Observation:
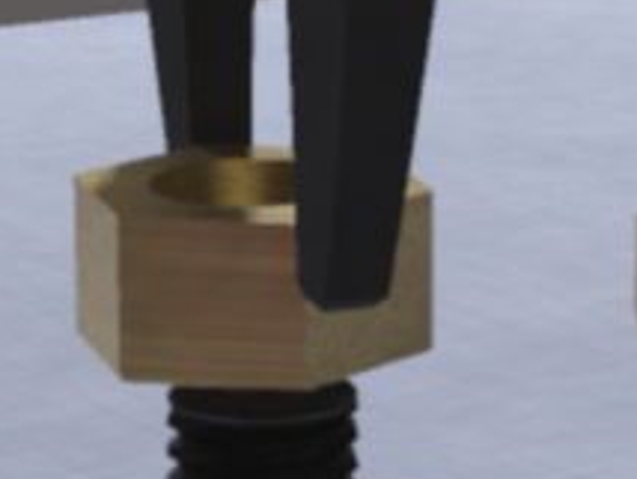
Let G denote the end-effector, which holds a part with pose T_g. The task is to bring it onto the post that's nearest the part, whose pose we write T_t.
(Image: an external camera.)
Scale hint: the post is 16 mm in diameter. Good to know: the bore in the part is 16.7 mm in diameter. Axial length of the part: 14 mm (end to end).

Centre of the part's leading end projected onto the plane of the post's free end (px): (254, 384)
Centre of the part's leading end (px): (254, 343)
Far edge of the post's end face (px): (263, 363)
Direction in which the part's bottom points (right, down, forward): [-0.03, 0.98, 0.21]

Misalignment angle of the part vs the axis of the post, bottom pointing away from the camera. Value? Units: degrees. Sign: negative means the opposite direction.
1

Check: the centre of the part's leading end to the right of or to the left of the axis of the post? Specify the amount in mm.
0.7 mm left
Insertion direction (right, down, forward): [-0.04, 0.98, 0.19]
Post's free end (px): (263, 387)

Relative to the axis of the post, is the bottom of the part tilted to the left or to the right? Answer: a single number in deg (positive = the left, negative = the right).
-1
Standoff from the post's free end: 3.6 mm
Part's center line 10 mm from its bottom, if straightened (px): (255, 224)
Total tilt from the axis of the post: 1 degree
